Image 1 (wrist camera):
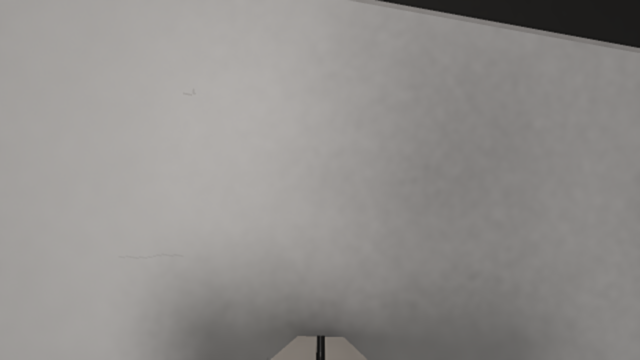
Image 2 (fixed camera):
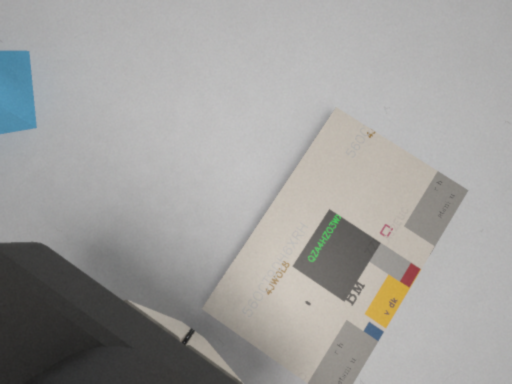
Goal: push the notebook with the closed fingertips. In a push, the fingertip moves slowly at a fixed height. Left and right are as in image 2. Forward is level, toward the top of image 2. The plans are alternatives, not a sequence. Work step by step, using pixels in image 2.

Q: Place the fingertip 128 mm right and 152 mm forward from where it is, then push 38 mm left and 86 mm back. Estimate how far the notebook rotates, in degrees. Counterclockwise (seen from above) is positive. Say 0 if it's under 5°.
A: Center of mass: (335, 247)
Path: (408, 72) to (348, 216)
The line of the push goes through the center of mass.
That leaves almost no lever to turn it.
Answer: 0

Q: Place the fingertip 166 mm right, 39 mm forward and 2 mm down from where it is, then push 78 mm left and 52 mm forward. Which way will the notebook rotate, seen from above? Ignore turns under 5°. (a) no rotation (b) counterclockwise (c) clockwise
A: Center of mass: (335, 247)
Path: (487, 266) to (344, 174)
Looking along the push, its line passes 39 mm right of the center of mass.
Pushing on the right turns it counterclockwise.
Answer: b

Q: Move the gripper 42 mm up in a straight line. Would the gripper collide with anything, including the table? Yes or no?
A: Path of the gripper's tip: (186, 339) to (165, 370)
Height above the table: 6 mm to 48 mm
Nothing is in the way.
Answer: No

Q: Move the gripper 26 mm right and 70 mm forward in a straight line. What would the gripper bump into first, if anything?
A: Path of the gripper's tip: (186, 339) to (236, 209)
Height above the table: 6 mm to 6 mm
After 12 mm, a finger hits the notebook at (202, 309).
Answer: The notebook
